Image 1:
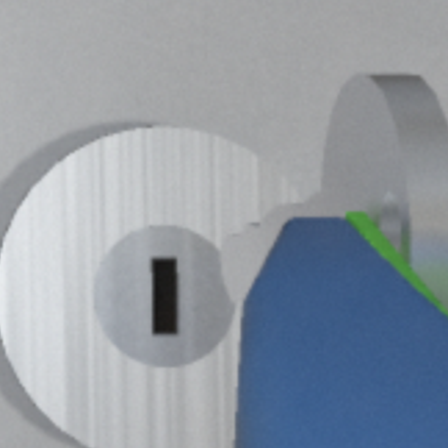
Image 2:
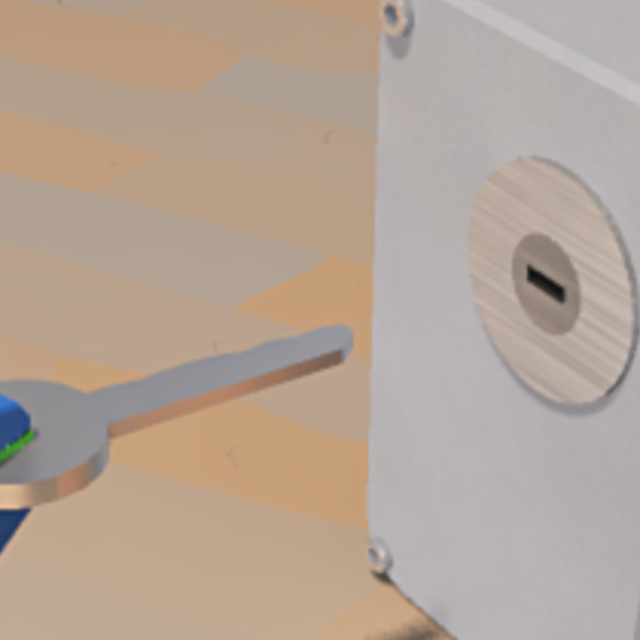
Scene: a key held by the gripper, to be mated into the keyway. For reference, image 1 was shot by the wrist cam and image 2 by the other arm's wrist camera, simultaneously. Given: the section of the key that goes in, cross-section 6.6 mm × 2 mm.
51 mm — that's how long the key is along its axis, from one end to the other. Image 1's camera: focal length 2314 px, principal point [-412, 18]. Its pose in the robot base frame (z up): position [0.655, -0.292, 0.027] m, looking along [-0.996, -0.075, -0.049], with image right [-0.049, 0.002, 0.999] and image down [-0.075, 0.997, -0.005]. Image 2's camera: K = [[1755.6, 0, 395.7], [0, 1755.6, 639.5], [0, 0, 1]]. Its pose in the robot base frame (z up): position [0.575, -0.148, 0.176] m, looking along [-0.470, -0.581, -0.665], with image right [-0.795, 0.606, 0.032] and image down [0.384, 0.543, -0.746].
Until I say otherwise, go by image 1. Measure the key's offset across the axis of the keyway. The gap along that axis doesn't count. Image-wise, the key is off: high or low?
High

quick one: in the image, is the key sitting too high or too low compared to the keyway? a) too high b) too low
a

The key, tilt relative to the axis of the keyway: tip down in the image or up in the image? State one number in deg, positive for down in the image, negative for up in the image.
4

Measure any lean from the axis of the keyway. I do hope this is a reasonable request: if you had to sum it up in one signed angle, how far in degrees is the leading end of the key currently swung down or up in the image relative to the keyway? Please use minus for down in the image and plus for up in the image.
-4°
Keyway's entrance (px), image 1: [164, 296]
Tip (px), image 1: [233, 259]
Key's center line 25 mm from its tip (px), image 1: [317, 244]
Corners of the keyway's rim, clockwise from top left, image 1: [150, 256], [177, 256], [178, 335], [152, 335]
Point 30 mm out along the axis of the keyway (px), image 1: [242, 313]
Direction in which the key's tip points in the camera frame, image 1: [0.05, 0.14, 0.99]
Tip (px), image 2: [349, 335]
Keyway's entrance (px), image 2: [546, 284]
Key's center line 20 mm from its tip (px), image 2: [195, 384]
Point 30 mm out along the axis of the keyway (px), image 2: [344, 361]
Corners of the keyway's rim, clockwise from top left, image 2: [528, 263], [566, 288], [564, 305], [526, 280]
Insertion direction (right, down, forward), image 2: [0.79, -0.38, 0.47]
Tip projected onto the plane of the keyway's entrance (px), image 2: [525, 269]
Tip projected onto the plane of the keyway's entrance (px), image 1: [165, 251]
